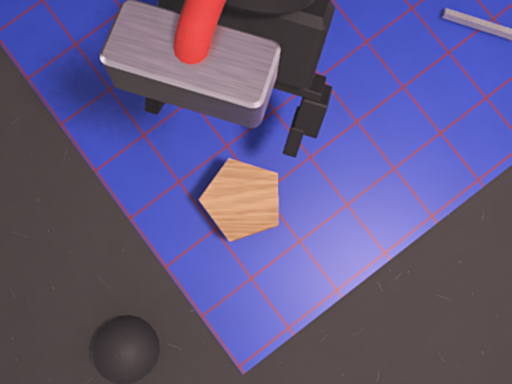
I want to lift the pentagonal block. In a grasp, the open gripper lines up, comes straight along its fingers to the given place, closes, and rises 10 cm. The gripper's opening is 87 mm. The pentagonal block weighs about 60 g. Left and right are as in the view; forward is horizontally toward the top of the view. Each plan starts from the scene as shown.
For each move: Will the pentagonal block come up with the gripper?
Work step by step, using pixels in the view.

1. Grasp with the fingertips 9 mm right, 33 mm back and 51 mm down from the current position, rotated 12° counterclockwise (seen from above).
Open fingertips: (184, 176) and (297, 186)
Their height above the table: 29 mm
Way in: clear.
The fingers overlap it by 17 mm from their tips.
Width at the pads: 53 mm
Once gripped, the pads press on it about 20° from head-on.
Weight: about 60 g
Center of mass: (243, 201)
The pads can hold that.
Answer: Yes.

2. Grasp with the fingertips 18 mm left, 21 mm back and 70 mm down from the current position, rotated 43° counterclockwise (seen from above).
Open fingertips: (158, 193) and (255, 146)
Their height above the table: 11 mm
Way in: clear.
The fingers overlap it by 6 mm from their tips.
They meet a corner or a slope.
That's too steep for friction to hold.
Answer: No.

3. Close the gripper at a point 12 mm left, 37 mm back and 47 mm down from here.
Open fingertips: (158, 169) and (267, 203)
Their height above the table: 34 mm
Way in: a finger hits the pentagonal block at (277, 179).
Answer: No.

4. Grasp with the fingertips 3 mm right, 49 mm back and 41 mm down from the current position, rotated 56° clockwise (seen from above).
Open fingertips: (215, 145) and (248, 256)
Their height above the table: 40 mm
Way in: clear.
The fingers overlap it by 8 mm from their tips.
Width at the pads: 59 mm
Once gripped, the pads press on it head-on.
Weight: about 60 g
Center of mass: (243, 201)
The pads can hold that.
Answer: Yes.

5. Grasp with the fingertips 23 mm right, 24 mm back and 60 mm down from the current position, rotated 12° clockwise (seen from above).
Open fingertips: (210, 145) and (306, 198)
Their height above the table: 20 mm
Way in: clear.
The fingers overlap it by 16 mm from their tips.
Width at the pads: 45 mm
Once gripped, the pads press on it about 20° from head-on.
Weight: about 60 g
Center of mass: (243, 201)
The pads can hold that.
Answer: Yes.

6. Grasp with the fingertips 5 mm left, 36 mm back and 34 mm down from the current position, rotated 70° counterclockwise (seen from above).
Open fingertips: (183, 229) and (256, 136)
Their height above the table: 47 mm
Way in: clear.
Between the pads: nothing. They close 2 mm short of it.
Answer: No.

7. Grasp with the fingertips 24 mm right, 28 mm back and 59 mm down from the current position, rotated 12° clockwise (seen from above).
Open fingertips: (212, 149) and (308, 203)
Their height above the table: 22 mm
Way in: clear.
The fingers overlap it by 16 mm from their tips.
Width at the pads: 46 mm
Once gripped, the pads press on it about 20° from head-on.
Weight: about 60 g
Center of mass: (243, 201)
The pads can hold that.
Answer: Yes.

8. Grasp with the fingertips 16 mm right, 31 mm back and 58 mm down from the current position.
Open fingertips: (197, 162) and (303, 195)
Their height above the table: 22 mm
Way in: clear.
The fingers overlap it by 18 mm from their tips.
Width at the pads: 49 mm
Once gripped, the pads press on it about 20° from head-on.
Weight: about 60 g
Center of mass: (243, 201)
The pads can hold that.
Answer: Yes.
